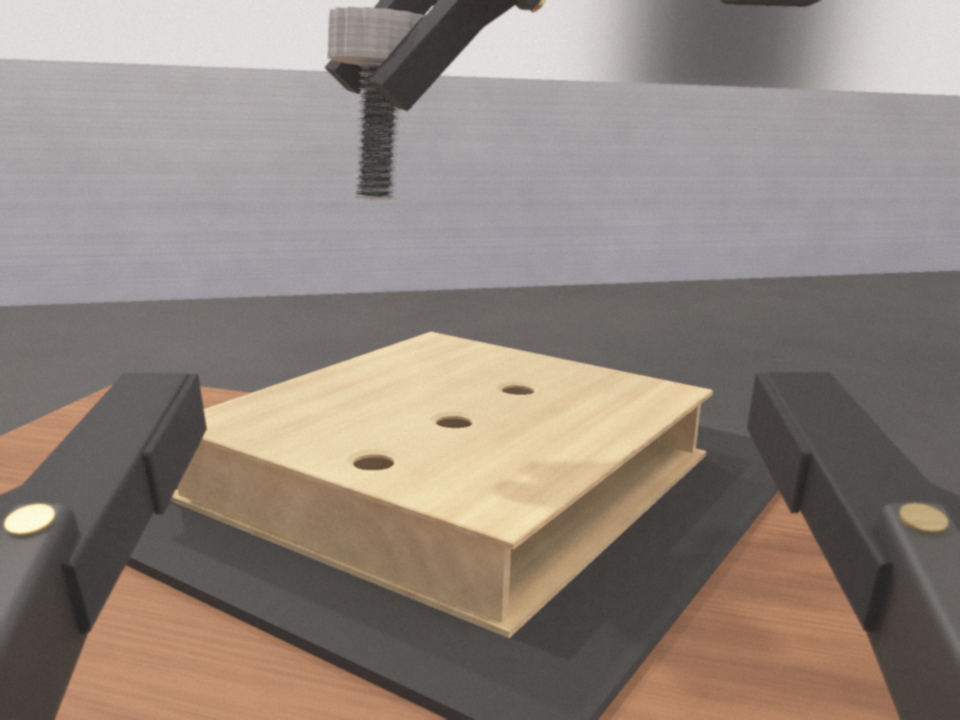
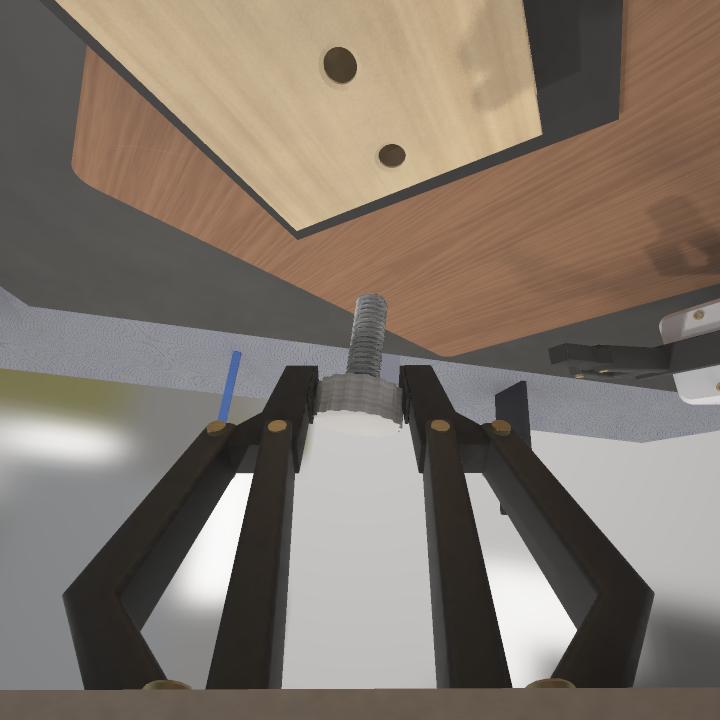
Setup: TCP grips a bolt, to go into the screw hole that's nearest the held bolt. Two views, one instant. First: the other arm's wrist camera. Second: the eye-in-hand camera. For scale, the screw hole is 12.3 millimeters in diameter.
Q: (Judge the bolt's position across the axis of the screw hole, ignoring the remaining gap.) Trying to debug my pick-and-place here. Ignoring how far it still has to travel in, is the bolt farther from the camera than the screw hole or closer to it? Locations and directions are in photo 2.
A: Closer
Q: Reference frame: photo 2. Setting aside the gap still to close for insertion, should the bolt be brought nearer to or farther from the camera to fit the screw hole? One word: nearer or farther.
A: farther
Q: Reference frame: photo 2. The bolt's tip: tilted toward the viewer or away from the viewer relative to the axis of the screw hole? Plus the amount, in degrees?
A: Away, 4.3°
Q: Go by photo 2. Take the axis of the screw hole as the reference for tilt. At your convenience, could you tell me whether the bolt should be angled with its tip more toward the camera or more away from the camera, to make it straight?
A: Toward
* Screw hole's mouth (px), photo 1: [373, 459]
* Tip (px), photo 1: [374, 198]
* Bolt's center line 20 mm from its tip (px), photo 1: [378, 123]
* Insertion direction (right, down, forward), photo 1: [-0.03, 0.96, 0.29]
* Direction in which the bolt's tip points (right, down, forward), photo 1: [-0.08, 0.97, 0.23]
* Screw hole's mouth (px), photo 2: [391, 157]
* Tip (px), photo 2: [372, 302]
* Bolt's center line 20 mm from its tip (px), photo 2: [366, 349]
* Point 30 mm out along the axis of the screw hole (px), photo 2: [388, 210]
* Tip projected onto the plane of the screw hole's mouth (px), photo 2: [384, 154]
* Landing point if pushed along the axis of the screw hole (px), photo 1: [375, 454]
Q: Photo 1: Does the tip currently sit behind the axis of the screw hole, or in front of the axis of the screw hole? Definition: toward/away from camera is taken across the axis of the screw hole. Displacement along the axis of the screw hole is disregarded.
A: Behind
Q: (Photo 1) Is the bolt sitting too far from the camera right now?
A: Yes
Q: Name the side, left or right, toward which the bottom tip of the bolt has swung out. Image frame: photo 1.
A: left
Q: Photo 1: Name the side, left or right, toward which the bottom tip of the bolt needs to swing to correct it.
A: right
